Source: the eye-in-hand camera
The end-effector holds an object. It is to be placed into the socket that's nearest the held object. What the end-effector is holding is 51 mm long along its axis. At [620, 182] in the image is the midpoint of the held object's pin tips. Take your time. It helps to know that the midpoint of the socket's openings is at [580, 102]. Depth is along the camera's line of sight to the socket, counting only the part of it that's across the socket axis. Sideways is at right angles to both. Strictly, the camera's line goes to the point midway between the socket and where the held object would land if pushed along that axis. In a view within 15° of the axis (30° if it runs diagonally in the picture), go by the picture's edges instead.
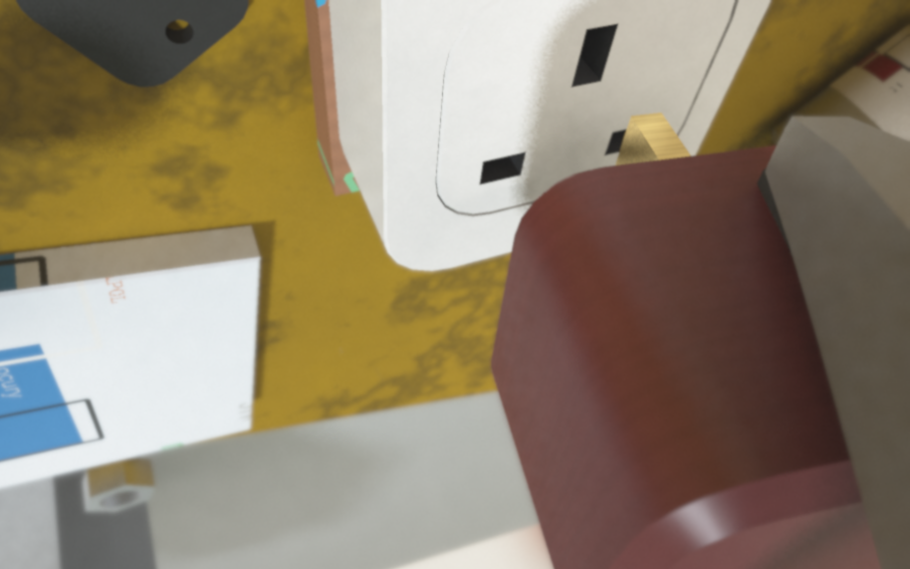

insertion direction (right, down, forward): [-0.36, -0.76, 0.54]
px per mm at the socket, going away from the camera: 4.5
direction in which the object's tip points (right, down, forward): [-0.21, -0.78, 0.60]
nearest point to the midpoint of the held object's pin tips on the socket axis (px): [628, 163]
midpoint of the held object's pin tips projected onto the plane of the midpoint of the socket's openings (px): [574, 122]

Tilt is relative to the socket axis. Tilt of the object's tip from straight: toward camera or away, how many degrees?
Away, 7°

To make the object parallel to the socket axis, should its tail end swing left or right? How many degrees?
right, 6°

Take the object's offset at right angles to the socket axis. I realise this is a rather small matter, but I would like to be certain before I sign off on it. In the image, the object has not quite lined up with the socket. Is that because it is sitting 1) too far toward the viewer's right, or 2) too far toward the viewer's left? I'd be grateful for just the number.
2

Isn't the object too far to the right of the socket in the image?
No

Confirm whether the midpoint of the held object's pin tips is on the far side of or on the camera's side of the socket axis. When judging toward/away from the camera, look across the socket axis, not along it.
far side

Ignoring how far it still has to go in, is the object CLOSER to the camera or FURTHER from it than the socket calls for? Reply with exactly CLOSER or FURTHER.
FURTHER
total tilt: 9°
